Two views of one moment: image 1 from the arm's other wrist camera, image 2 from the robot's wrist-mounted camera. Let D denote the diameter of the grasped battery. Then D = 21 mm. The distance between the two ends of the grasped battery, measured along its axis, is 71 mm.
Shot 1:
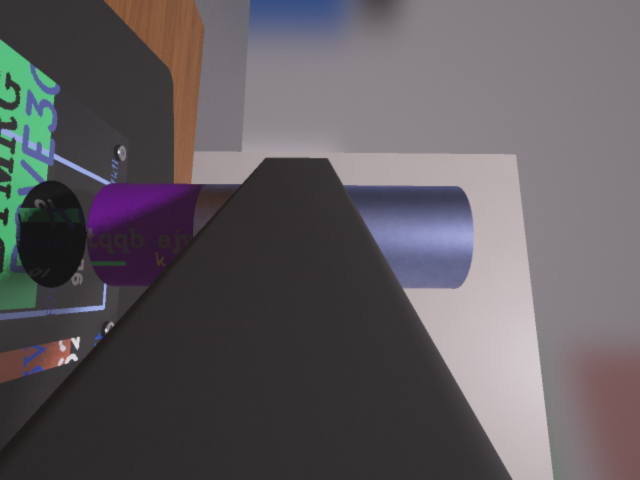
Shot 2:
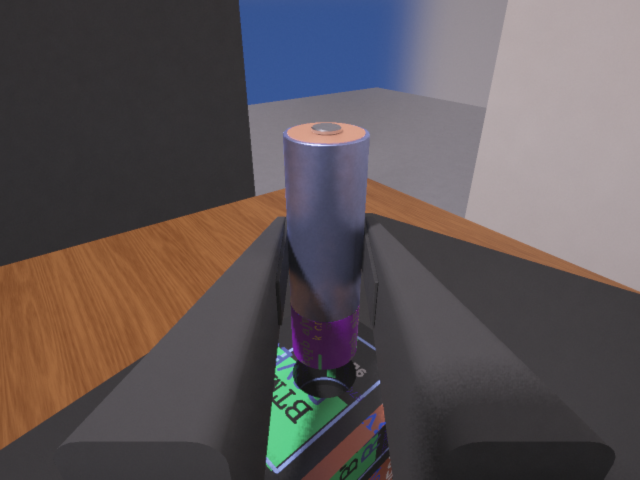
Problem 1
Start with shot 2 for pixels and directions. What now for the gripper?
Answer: It's lined up and straight, so guide it straight in.
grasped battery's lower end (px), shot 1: (114, 234)
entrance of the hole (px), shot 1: (55, 234)
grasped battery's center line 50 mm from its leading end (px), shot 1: (358, 236)
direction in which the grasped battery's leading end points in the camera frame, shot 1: [-1.00, -0.01, -0.01]
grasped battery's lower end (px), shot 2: (324, 345)
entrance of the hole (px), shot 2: (324, 371)
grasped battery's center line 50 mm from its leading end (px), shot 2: (325, 207)
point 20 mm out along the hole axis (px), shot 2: (324, 327)
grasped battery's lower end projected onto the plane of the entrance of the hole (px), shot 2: (324, 371)
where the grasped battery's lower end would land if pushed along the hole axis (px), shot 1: (55, 234)
